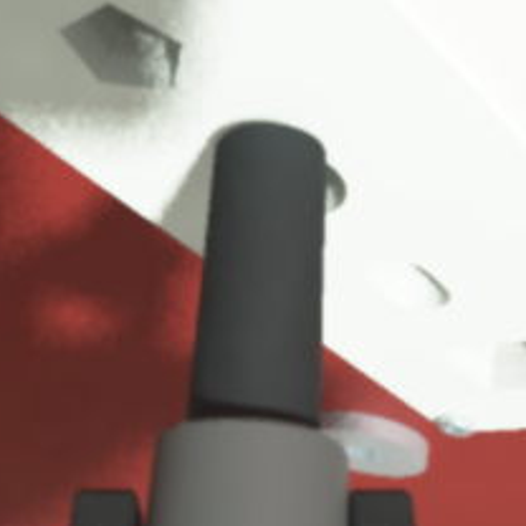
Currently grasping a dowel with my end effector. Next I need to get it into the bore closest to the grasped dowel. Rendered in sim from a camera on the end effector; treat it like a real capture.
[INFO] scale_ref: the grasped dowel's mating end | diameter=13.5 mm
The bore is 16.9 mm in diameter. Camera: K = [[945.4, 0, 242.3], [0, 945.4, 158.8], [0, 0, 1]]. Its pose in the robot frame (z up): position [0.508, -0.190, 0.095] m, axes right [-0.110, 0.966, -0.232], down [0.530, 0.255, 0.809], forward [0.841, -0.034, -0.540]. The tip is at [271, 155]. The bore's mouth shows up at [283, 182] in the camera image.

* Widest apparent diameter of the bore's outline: 131 px
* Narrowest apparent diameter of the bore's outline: 69 px
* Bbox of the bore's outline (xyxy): [219, 142, 348, 217]
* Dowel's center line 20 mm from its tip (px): [260, 309]
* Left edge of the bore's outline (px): [219, 165]
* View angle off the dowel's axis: 56°
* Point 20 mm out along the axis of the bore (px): [247, 323]
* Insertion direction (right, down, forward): [0.23, -0.81, 0.54]
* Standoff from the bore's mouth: 2.2 mm
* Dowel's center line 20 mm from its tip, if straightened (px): [231, 304]
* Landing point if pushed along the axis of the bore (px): [274, 140]

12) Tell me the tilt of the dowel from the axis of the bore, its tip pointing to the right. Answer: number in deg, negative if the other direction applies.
-9

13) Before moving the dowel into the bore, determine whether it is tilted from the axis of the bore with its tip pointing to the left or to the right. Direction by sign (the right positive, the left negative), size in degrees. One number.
-9

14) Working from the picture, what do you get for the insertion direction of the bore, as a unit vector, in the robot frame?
[0.00, 0.00, -1.00]

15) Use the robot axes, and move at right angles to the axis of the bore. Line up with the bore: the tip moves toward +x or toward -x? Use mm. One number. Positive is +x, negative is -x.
8.7

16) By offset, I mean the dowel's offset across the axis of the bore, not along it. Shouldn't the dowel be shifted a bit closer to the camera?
No

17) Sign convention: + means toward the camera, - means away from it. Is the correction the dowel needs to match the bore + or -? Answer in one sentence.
The correction is -.

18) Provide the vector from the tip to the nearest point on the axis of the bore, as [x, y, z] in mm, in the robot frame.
[8.7, 2.3, 0.0]

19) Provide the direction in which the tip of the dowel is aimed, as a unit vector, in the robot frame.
[0.02, -0.16, -0.99]
